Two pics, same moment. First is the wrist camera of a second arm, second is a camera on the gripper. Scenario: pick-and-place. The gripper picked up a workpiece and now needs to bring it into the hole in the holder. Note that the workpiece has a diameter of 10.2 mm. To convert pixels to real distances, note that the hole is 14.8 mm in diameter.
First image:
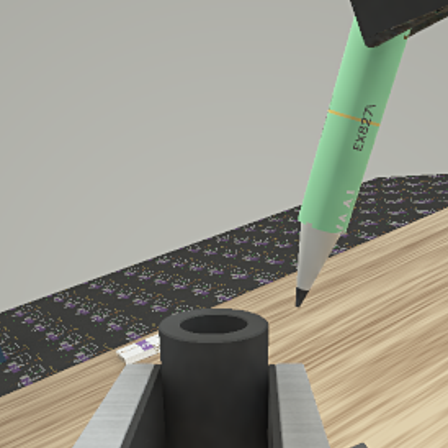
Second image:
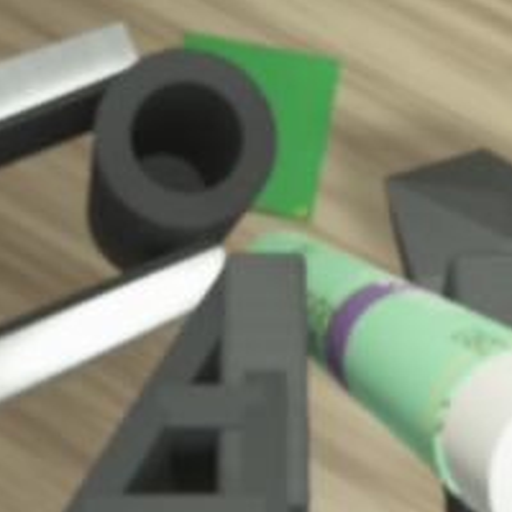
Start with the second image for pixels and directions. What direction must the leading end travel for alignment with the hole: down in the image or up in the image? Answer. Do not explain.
Up

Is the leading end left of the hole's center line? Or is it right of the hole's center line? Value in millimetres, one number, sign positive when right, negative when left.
+8.9

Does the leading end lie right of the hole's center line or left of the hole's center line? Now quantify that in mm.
Right, 8.9 mm

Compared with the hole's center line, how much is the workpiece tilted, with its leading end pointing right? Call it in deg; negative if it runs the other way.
-0.9

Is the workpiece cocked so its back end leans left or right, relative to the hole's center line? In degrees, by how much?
Right, 0.9°

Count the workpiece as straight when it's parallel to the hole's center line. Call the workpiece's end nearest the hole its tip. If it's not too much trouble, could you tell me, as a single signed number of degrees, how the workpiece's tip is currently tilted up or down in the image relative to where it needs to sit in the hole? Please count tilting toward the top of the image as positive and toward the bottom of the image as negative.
+14.8°

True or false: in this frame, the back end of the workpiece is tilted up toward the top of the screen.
False

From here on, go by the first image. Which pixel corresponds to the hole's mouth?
(213, 322)

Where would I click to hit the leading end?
(297, 306)

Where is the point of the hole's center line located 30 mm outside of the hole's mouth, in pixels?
(209, 178)

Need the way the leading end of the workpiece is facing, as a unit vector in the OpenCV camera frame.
[-0.24, 0.86, 0.45]

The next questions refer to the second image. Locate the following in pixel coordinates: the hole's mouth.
(187, 136)

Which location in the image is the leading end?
(258, 257)

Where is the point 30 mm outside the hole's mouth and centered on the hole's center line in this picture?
(214, 69)

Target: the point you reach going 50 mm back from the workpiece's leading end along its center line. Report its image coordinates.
(347, 316)

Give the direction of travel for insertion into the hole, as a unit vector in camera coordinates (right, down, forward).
[-0.16, 0.09, 0.98]

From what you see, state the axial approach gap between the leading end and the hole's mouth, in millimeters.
3.2 mm

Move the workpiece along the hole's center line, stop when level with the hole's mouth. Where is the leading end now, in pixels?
(254, 261)

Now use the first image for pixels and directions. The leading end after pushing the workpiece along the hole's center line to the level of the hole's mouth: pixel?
(297, 320)

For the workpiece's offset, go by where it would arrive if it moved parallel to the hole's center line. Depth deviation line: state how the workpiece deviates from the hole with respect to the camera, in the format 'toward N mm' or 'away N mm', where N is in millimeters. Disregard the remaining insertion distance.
away 1.6 mm

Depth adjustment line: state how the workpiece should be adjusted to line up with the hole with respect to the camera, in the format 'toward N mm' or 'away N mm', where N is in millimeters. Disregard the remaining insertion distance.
toward 1.6 mm
